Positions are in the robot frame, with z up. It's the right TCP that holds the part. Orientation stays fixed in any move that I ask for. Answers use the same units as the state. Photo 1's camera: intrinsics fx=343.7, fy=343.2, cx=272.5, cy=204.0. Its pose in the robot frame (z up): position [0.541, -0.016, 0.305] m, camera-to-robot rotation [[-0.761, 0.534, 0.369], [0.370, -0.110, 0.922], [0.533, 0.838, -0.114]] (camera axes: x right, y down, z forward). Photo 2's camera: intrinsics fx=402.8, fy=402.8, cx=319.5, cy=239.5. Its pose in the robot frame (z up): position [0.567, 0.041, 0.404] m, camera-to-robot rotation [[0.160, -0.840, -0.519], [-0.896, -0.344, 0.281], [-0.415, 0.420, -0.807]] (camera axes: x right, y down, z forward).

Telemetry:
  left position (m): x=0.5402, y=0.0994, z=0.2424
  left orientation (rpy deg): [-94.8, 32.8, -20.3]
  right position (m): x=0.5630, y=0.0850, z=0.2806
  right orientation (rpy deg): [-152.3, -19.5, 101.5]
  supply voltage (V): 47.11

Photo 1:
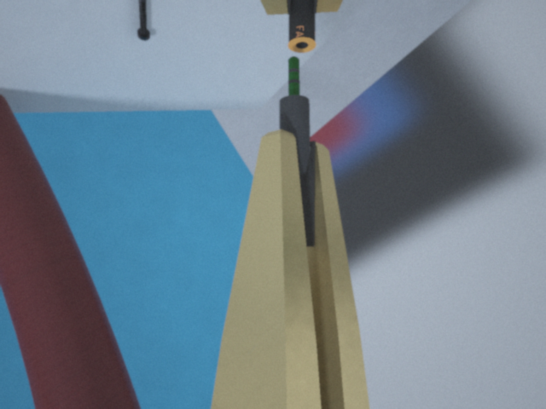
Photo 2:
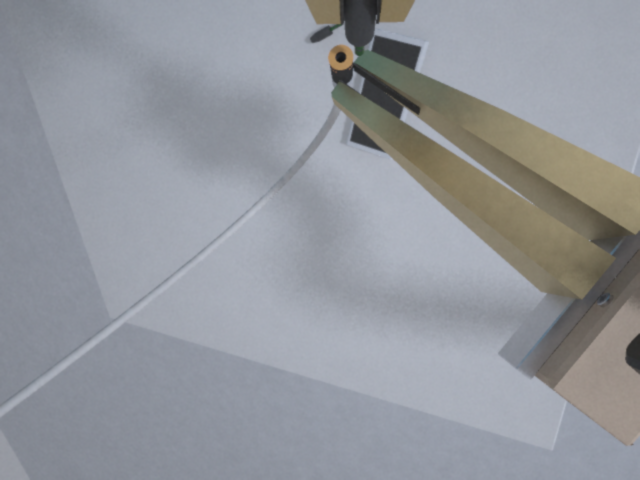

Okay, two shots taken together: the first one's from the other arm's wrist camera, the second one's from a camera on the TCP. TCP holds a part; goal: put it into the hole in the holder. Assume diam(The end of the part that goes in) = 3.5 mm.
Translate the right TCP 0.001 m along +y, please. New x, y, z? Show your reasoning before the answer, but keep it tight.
Now at x=0.5630, y=0.0850, z=0.2806
Move by x=0.0000, y=0.0010, z=0.0000
x: 0.5630 + 0.0000 = 0.5630
y: 0.0850 + 0.0010 = 0.0860
z: 0.2806 + 0.0000 = 0.2806
=> x=0.5630, y=0.0860, z=0.2806
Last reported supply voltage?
47.11 V
